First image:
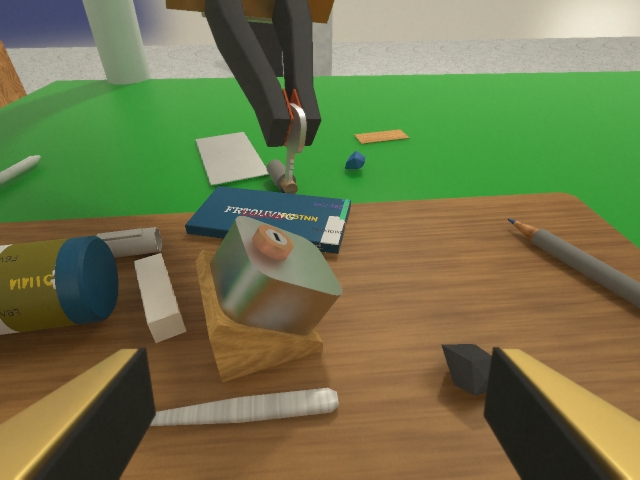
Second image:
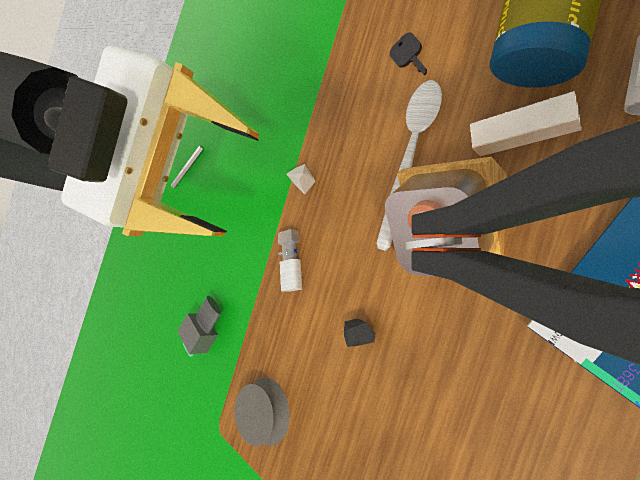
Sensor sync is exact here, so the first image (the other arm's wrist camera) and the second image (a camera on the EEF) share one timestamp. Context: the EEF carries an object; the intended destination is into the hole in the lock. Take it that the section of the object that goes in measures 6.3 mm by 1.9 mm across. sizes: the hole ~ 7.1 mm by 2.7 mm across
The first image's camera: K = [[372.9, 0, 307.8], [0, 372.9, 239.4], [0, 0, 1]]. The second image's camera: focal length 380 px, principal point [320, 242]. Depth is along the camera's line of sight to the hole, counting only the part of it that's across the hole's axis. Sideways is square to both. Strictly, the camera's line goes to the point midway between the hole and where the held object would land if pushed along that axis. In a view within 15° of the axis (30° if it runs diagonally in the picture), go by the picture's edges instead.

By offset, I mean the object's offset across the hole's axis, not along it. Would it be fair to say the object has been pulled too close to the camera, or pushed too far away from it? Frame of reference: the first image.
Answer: pushed
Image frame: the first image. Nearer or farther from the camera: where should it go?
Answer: nearer
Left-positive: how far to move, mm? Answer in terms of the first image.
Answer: -10.2 mm
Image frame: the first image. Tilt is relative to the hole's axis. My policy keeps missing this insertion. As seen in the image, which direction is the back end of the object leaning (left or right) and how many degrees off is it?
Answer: Left, 24 degrees
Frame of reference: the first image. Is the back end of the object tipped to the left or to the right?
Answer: left
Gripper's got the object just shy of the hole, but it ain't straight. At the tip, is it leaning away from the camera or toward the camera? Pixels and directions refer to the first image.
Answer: Away
